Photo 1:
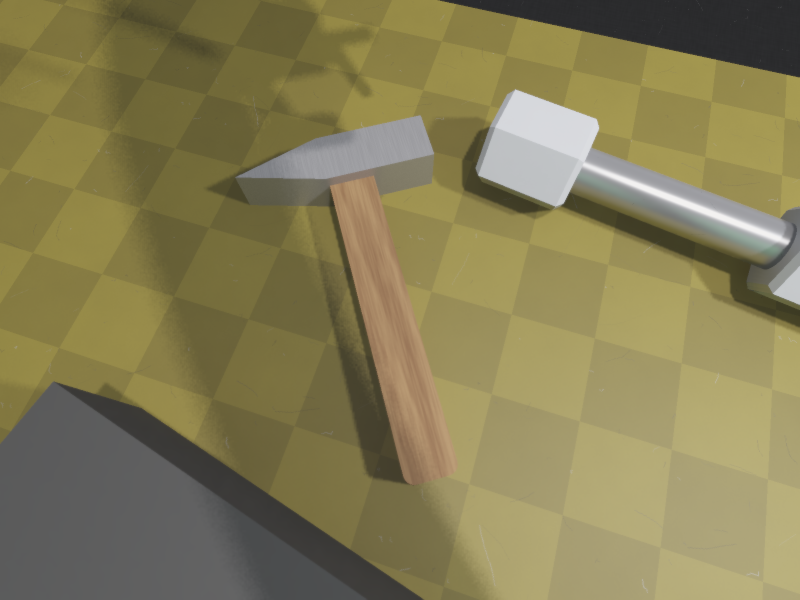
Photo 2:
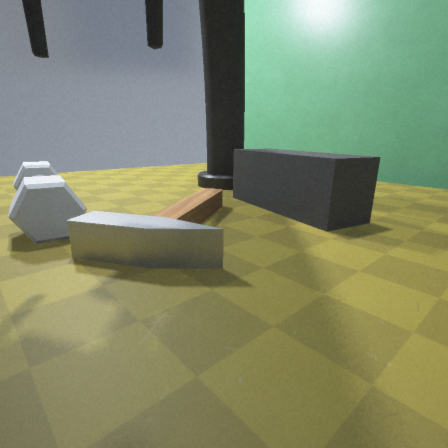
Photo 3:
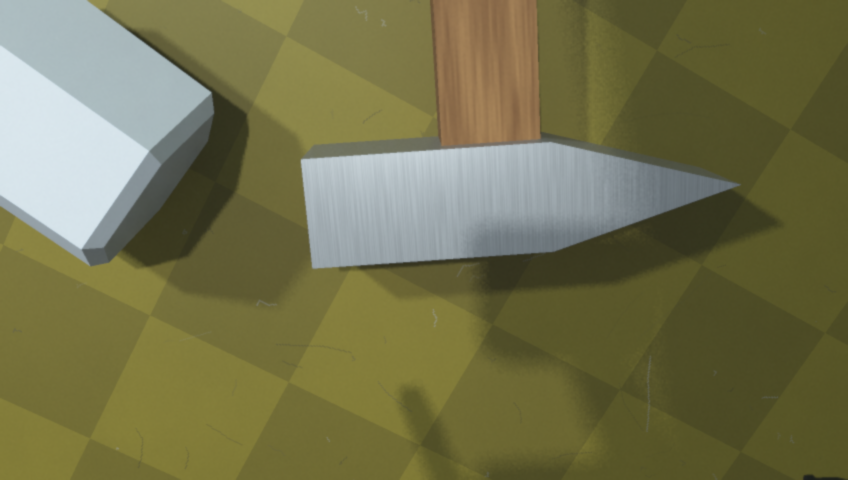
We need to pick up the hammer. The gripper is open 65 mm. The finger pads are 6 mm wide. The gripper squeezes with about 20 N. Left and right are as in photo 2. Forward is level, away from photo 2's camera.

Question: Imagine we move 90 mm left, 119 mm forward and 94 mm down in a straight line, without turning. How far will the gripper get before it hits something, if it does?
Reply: About 160 mm
